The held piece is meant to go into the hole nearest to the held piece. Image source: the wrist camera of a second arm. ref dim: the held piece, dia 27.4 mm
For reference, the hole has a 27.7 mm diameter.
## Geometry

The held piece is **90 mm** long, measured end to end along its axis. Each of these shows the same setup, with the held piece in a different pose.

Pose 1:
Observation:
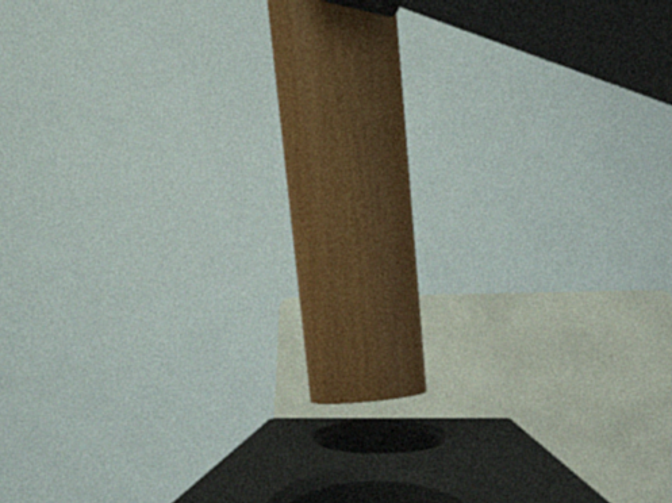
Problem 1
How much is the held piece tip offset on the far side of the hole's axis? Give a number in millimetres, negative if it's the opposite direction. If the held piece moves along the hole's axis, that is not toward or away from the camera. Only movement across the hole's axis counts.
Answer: +6
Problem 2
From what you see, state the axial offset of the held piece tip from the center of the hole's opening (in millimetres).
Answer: 8 mm

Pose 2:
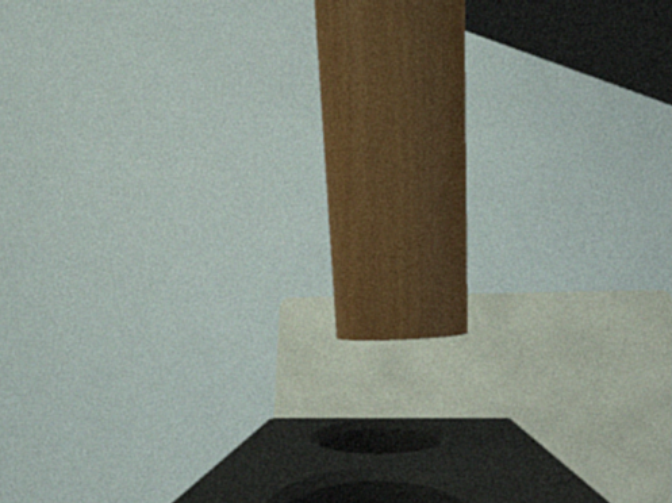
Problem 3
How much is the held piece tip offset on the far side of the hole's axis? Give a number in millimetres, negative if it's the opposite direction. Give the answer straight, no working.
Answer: -4
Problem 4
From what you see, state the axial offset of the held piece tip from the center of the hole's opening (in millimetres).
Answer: 22 mm

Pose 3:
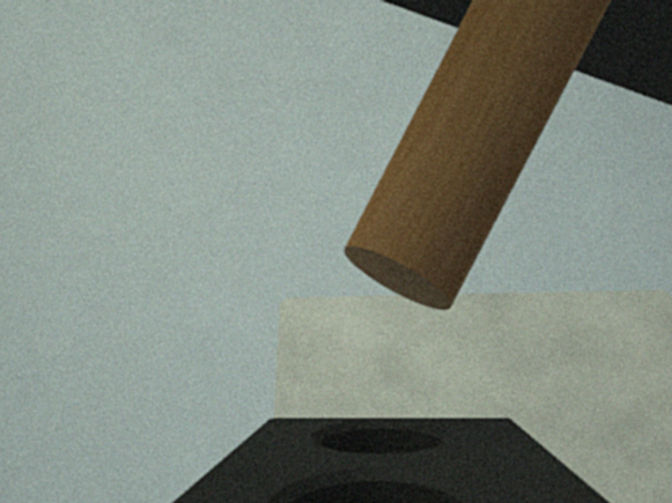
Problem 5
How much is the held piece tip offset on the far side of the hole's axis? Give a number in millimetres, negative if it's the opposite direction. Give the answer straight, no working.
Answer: +7
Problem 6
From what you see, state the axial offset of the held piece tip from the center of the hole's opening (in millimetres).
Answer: 34 mm

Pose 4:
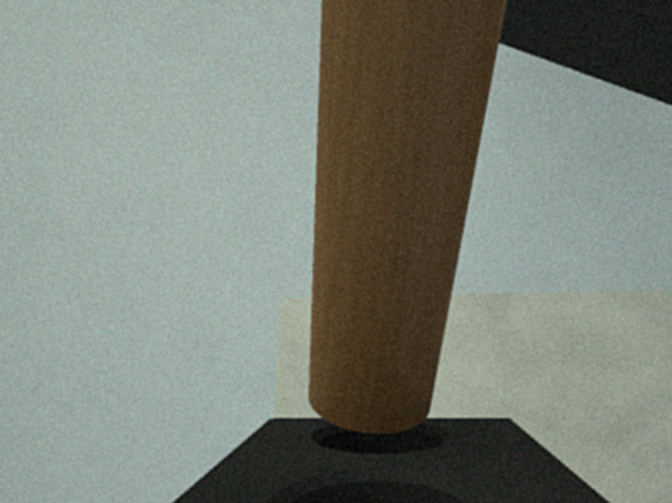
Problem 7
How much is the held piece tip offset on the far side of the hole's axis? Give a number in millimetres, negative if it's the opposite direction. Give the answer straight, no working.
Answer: 0
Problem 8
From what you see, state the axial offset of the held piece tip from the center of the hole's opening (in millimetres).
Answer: 8 mm
